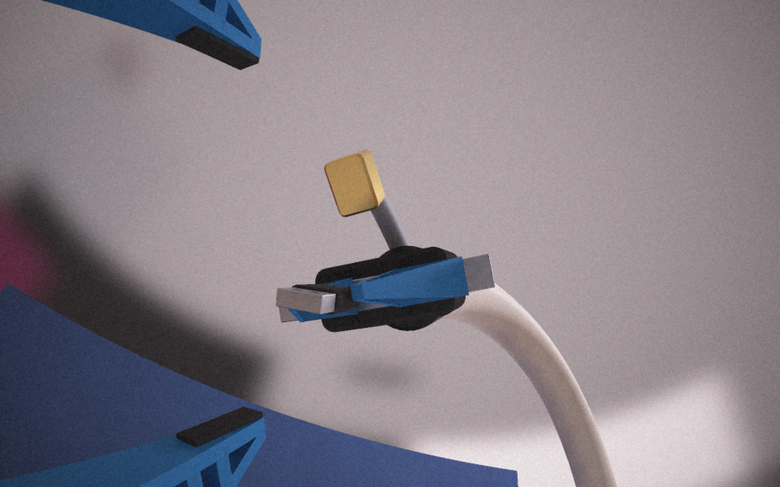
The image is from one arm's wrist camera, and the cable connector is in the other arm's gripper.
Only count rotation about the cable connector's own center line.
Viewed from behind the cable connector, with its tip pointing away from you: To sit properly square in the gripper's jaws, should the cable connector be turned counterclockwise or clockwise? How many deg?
Clockwise, 17 deg
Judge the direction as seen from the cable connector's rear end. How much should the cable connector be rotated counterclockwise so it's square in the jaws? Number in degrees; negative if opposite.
-17
